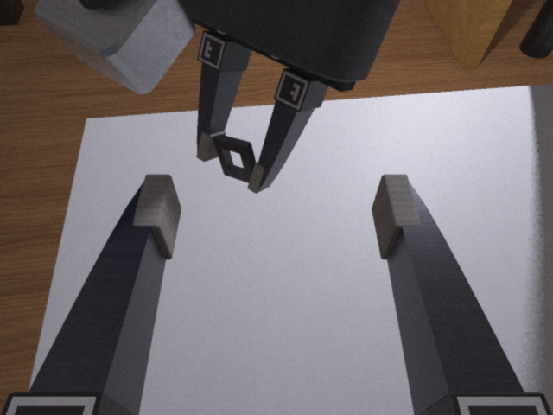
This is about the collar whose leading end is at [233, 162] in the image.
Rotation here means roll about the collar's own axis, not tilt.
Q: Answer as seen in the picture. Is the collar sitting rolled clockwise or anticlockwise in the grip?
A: Anticlockwise
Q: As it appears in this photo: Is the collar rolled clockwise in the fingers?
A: No
